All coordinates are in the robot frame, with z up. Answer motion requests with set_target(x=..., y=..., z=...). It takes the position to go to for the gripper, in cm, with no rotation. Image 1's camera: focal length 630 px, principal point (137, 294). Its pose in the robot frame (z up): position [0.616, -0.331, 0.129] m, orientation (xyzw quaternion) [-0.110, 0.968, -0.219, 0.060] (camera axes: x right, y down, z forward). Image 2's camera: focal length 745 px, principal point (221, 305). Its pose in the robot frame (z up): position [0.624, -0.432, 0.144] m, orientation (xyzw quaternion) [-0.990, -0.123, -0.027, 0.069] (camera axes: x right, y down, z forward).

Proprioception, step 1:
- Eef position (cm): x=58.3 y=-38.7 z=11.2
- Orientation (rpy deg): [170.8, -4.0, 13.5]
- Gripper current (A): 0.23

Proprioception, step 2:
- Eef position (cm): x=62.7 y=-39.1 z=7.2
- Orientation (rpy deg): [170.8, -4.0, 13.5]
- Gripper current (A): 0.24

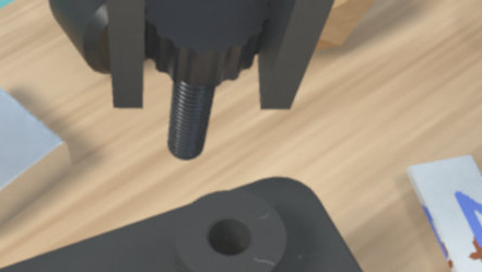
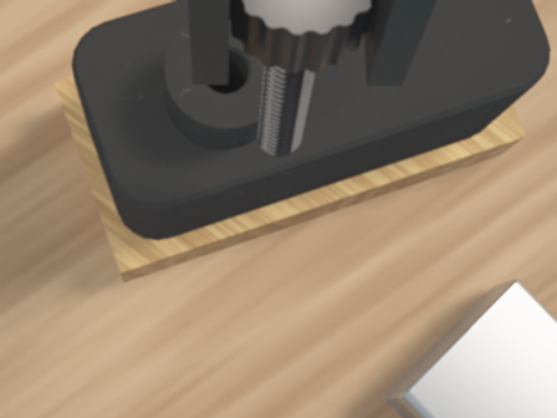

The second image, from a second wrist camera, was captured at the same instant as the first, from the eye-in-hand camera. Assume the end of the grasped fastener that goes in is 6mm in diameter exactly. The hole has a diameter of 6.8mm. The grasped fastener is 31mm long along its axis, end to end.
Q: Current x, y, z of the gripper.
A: x=62.7 y=-39.1 z=7.2
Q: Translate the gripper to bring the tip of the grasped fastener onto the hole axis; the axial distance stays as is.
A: set_target(x=61.8, y=-38.0, z=7.2)
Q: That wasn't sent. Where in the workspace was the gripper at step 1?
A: x=58.3 y=-38.7 z=11.2
